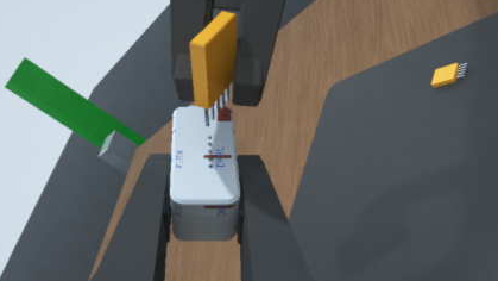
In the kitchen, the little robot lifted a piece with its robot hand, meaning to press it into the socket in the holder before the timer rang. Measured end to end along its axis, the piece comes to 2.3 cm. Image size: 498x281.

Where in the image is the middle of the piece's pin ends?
(217, 112)

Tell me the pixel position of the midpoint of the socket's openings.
(210, 151)

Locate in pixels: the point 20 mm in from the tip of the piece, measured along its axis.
(214, 38)

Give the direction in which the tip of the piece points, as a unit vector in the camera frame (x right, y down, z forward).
[0.09, 0.69, 0.72]

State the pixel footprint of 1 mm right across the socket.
4.0

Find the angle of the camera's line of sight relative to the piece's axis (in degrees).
51 degrees

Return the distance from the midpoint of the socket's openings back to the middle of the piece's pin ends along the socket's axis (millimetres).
10.7 mm

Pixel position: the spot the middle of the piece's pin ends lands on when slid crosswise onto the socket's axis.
(211, 119)

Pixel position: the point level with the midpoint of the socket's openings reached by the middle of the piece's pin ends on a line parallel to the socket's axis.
(216, 144)

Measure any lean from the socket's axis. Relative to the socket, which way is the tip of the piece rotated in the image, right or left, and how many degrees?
Right, 4 degrees

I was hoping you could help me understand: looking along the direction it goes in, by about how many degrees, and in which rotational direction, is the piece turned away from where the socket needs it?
30° clockwise

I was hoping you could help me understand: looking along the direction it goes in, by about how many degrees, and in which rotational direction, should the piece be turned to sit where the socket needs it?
30° counterclockwise

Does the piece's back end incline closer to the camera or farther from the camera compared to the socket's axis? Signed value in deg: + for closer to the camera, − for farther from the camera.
-2

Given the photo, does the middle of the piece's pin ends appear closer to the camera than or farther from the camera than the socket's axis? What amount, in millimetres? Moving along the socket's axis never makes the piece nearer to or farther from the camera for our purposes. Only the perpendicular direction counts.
farther, 2.4 mm

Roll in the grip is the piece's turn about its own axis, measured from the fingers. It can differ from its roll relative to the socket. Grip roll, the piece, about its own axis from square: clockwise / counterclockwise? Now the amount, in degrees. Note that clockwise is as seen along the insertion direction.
clockwise, 22 degrees
